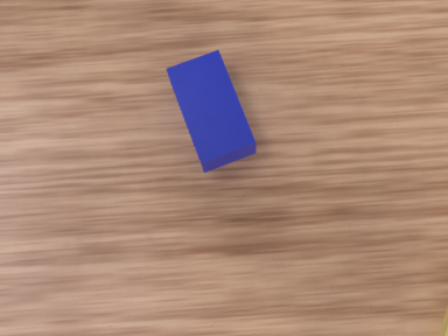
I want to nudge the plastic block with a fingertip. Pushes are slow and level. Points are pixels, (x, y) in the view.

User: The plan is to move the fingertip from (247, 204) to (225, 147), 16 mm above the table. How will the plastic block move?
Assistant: It slides along with almost no turn.
